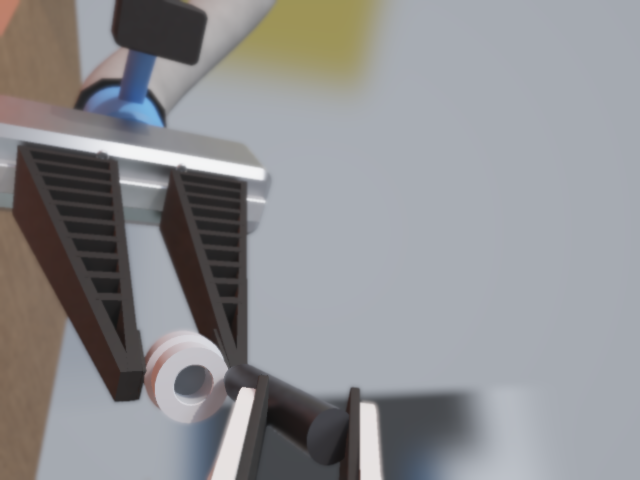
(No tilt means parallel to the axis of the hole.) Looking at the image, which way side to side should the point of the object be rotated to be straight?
Right
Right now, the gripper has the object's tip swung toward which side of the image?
Left
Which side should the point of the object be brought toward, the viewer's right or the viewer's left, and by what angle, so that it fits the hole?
The viewer's right, 6°
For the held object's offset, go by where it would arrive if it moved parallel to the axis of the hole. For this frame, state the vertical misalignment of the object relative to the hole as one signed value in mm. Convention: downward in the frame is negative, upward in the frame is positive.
+1.2 mm
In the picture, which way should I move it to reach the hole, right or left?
left
